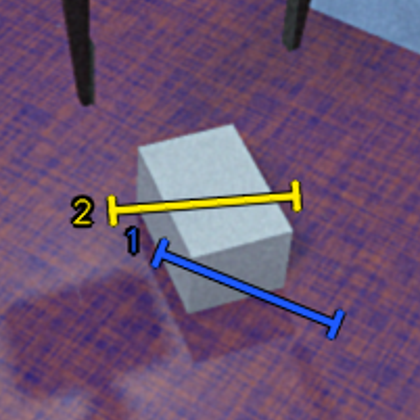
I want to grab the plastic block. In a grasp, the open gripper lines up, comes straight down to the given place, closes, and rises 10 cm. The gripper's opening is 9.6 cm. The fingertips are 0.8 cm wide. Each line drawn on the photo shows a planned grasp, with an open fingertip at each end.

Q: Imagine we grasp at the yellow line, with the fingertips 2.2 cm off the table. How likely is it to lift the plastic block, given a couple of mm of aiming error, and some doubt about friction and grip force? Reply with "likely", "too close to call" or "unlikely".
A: likely
